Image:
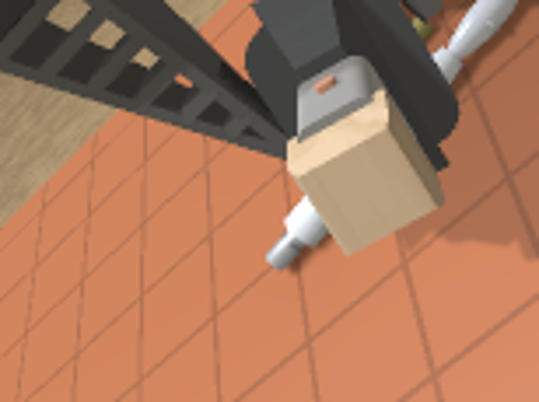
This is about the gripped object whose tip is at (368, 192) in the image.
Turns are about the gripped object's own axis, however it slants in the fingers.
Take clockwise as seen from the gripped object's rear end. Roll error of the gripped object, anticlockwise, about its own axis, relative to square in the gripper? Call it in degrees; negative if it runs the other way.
16
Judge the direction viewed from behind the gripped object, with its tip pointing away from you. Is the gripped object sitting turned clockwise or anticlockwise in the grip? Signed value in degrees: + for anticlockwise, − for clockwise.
16
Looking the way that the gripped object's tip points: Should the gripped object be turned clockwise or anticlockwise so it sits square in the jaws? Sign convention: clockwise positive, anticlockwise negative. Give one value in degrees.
16
